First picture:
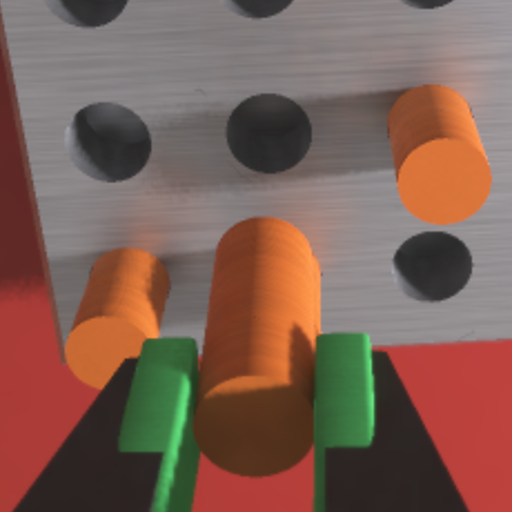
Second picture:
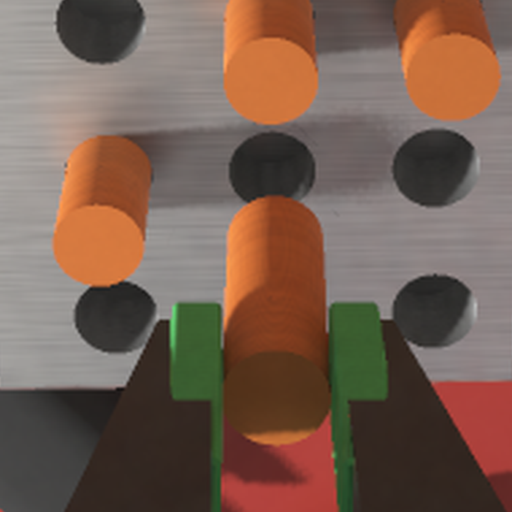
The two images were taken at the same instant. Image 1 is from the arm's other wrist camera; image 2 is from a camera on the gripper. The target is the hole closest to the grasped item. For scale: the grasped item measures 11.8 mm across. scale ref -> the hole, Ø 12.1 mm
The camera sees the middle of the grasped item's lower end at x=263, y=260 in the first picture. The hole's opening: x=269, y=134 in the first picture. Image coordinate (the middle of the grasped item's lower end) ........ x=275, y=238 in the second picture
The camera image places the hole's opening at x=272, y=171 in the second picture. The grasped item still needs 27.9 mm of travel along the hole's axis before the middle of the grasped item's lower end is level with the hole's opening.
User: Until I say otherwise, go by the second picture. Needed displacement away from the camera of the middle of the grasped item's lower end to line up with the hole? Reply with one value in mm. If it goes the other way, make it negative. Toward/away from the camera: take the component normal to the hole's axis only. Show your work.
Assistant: The second picture: tip at x=275, y=238, hole at x=272, y=171
The first picture: tip at x=263, y=260, hole at x=269, y=134
Let g be the gap along the axis, d the offset away from the second picture's camera, and s the offset to the right in the second picture
s ≈ 0.2 mm
In the second picture it looks 8.2 mm out along the axis: 0.46 g + 0.89 d = 8.2
In the first picture it looks 15.2 mm out along the axis: 0.37 g - 0.92 d + 0.15 s = 15.2
Solving: g = 28.0 mm, d = -5.2 mm
Answer: 5.2

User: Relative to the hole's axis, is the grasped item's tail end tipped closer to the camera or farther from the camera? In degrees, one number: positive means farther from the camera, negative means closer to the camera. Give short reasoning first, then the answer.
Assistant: If it were straight, the grasped item would be seen about 30° from end-on
It's seen about 29° from end-on
Its tail end leans 30 - 29 = 1° closer to the camera, so its tip points farther from the camera
Answer: -1

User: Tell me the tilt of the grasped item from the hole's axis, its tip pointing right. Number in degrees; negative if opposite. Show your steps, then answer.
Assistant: Tip at x=275, y=238
30 mm back along its center line: x=275, y=377
If it were straight, that would be at x=279, y=377
The difference has a component of 3.3 px left
At about 9.24 px/mm, that's 3.3 / 9.24 = 0.4 mm
Its tail end leans asin(0.4 / 30) = 1° that way, so its tip points right
Answer: 1
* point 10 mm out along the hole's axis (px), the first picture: x=266, y=162
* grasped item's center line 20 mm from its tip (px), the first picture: x=259, y=349
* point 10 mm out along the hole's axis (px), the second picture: x=273, y=206
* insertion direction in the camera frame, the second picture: [0.01, -0.34, 0.94]
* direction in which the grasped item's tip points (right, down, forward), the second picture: [0.02, -0.34, 0.94]
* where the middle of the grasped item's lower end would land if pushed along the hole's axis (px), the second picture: x=272, y=136
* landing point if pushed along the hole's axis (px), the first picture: x=270, y=168

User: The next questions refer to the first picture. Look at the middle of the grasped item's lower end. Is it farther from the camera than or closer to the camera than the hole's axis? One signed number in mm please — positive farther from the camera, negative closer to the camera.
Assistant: 5.2

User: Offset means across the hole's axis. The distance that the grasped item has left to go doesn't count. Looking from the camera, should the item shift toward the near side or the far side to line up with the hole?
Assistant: Near side
